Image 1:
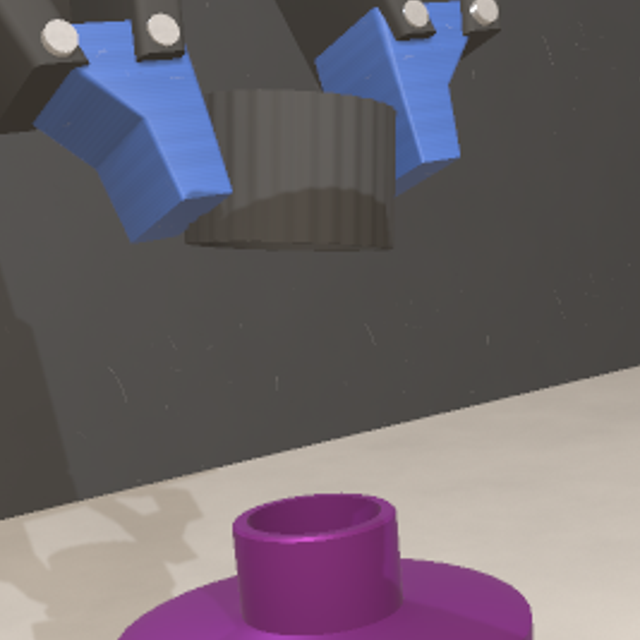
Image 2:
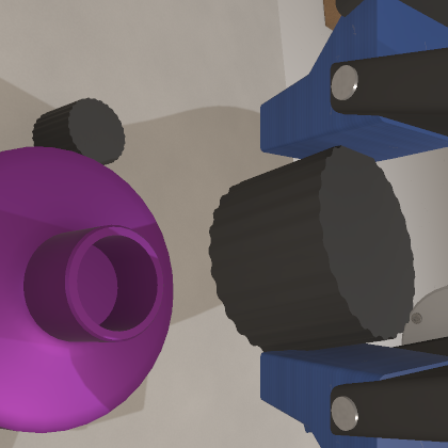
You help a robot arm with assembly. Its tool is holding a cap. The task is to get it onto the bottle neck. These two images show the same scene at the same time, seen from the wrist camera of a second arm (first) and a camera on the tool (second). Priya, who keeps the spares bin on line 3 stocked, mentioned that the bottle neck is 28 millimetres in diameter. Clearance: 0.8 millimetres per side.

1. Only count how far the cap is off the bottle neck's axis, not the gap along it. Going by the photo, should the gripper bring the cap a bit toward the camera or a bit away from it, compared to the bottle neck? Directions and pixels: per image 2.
A bit away from the camera, 0.9 mm.
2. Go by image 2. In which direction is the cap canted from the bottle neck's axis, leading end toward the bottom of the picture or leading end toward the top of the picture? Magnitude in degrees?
8 degrees down
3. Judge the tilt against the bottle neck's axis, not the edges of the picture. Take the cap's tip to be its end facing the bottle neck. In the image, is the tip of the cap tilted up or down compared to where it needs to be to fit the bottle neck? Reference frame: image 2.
down
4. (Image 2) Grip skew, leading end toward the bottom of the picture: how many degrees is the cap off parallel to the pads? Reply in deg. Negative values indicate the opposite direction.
12
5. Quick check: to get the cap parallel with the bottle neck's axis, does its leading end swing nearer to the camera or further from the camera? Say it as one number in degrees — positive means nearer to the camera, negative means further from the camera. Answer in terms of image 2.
1
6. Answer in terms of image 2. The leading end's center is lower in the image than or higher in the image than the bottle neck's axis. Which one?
Higher
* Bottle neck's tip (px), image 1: (314, 514)
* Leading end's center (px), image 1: (290, 246)
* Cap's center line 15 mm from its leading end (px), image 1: (290, 152)
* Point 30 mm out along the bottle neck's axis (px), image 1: (297, 339)
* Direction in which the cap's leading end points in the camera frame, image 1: [-0.02, 0.99, 0.12]
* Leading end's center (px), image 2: (271, 266)
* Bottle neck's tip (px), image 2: (120, 283)
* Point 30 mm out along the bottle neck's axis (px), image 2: (215, 275)
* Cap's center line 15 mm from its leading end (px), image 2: (338, 249)
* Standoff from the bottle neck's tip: 45.0 mm
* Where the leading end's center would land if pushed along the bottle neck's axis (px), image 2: (117, 279)
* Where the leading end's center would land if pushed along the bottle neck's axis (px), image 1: (315, 512)
